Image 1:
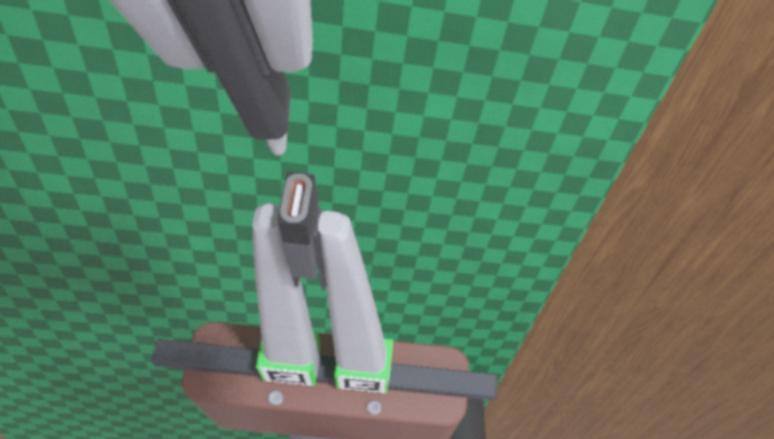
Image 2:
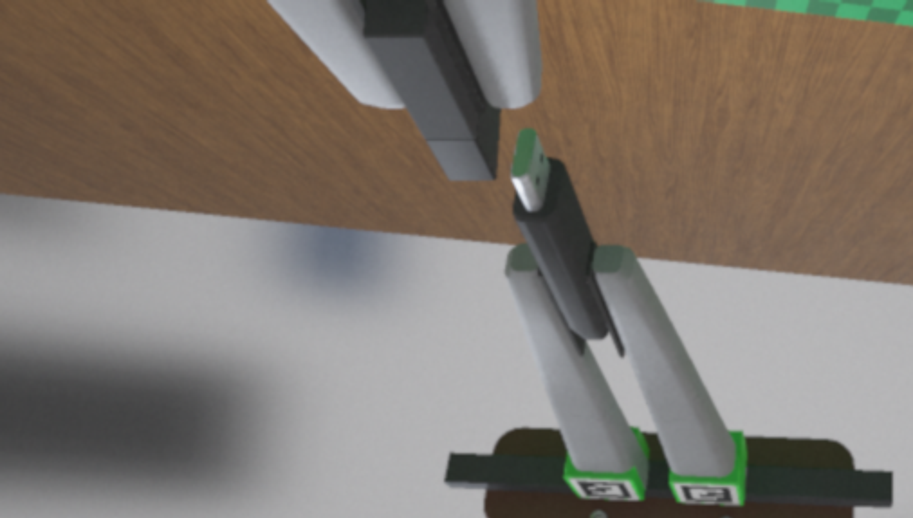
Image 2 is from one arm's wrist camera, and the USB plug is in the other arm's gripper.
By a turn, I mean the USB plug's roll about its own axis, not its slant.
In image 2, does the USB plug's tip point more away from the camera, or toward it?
toward
